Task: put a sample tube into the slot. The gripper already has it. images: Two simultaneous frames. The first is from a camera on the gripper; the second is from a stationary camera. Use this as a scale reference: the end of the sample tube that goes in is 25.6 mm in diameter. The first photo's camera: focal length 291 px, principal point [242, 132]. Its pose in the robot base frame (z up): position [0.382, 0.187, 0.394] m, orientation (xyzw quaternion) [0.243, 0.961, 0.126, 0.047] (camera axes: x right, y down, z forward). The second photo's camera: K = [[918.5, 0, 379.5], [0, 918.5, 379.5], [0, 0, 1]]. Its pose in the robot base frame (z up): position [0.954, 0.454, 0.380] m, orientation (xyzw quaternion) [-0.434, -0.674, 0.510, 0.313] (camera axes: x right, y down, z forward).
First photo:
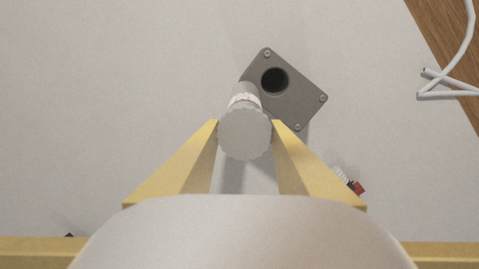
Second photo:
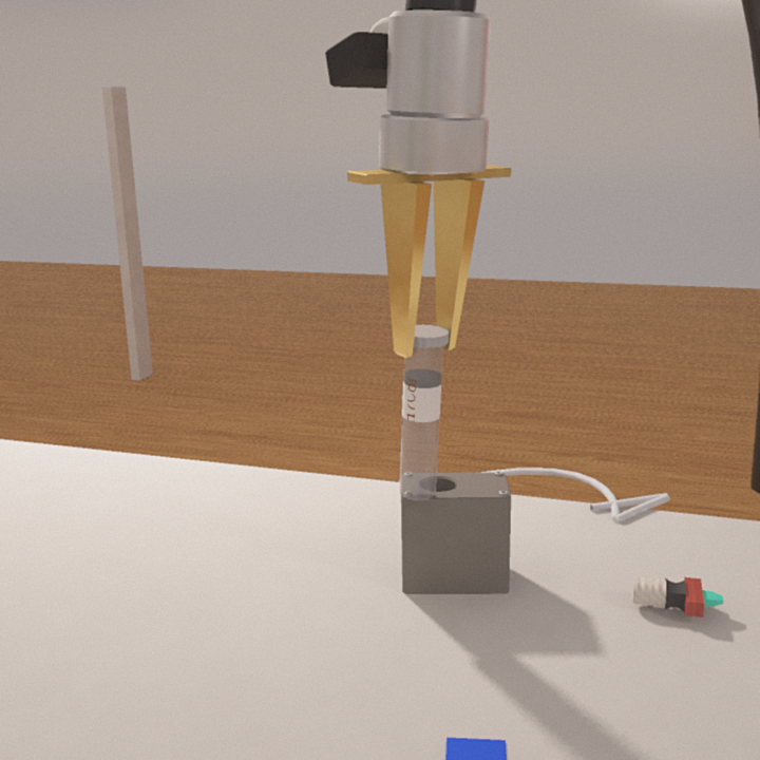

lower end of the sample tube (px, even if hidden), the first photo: [245, 94]
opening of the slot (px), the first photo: [274, 82]
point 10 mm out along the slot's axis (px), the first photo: [275, 83]
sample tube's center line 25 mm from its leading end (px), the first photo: [244, 99]
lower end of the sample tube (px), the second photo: [417, 493]
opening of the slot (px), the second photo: [438, 483]
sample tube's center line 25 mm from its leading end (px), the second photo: [418, 460]
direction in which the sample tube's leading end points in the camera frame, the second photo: [-0.03, 0.95, 0.32]
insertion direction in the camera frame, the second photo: [0.02, 0.96, 0.28]
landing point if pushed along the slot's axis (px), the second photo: [417, 498]
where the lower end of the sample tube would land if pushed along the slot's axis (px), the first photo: [245, 93]

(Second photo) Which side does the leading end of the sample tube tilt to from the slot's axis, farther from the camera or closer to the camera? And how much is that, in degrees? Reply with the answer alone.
2° farther

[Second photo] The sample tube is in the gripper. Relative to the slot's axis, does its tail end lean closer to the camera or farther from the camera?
closer

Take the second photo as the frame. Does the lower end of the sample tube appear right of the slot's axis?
no

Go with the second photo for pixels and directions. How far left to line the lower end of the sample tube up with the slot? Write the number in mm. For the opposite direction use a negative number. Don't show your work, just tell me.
-15

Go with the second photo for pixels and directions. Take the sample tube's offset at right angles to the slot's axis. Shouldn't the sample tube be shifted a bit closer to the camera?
No

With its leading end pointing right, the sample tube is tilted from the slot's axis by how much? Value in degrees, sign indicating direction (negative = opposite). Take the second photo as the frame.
-3
